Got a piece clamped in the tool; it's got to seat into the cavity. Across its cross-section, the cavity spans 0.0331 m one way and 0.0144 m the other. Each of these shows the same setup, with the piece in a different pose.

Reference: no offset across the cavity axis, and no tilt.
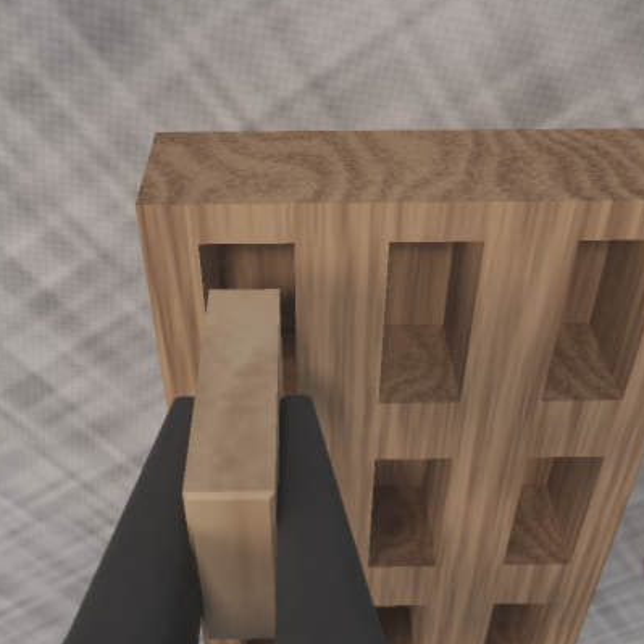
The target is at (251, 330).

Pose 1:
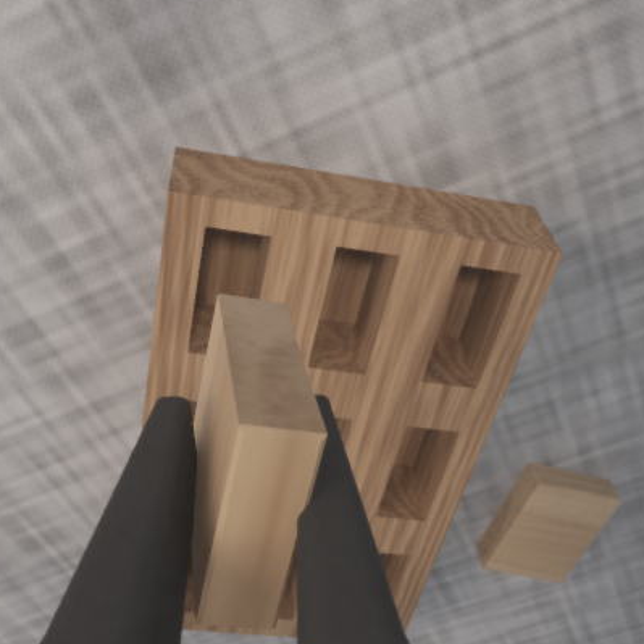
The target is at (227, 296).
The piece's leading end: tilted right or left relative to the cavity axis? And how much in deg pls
5° left
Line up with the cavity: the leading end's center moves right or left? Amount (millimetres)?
1.5 mm left
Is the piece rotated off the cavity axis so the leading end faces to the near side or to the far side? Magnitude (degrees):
9° to the far side
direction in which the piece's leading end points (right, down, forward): [-0.16, -0.45, 0.88]
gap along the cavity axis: 57.2 mm
